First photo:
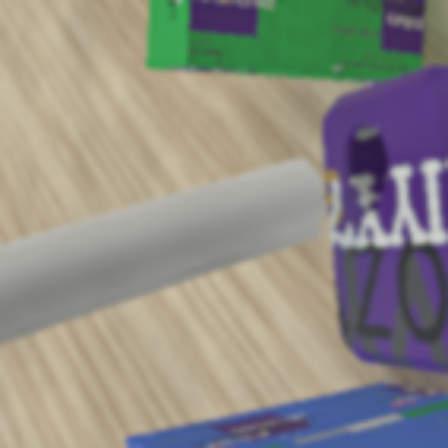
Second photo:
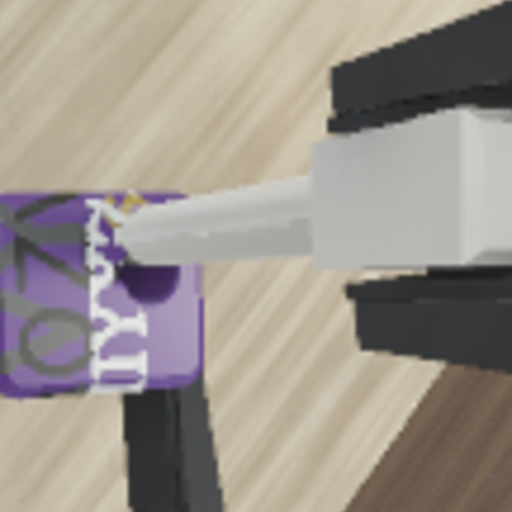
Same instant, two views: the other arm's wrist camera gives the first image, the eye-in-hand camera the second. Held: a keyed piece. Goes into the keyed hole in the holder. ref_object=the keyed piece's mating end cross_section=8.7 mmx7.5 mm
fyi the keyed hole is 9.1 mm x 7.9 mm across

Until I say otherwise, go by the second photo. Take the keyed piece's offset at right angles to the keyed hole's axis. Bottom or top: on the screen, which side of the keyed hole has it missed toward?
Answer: top

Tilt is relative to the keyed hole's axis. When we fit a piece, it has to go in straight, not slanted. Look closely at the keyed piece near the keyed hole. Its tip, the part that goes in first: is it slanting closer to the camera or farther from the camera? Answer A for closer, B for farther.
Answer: B

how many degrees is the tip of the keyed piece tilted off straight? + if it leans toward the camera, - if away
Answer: -11°

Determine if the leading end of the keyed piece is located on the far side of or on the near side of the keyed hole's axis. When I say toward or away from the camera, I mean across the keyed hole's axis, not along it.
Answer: Near side

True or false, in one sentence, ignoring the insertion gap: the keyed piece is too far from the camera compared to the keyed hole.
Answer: False, it is not too far from the camera.
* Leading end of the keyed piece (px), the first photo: (307, 191)
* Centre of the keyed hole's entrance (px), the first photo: (365, 163)
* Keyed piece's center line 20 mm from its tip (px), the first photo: (138, 243)
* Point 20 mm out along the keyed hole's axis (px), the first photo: (190, 172)
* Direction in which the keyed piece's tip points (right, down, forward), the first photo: [0.78, -0.29, 0.56]
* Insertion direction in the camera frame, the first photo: [0.81, -0.10, 0.58]
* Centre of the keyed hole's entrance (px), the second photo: (150, 272)
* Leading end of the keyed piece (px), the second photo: (151, 236)
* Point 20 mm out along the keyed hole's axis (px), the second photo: (234, 267)
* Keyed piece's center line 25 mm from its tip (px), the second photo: (222, 227)
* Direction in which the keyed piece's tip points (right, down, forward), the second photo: [-0.38, 0.01, 0.93]
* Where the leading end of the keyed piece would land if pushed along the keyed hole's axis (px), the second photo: (133, 238)
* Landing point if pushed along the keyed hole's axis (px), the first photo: (346, 189)

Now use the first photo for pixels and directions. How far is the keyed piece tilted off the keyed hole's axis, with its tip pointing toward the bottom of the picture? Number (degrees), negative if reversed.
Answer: -11

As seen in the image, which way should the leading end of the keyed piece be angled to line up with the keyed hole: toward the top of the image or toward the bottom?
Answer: bottom
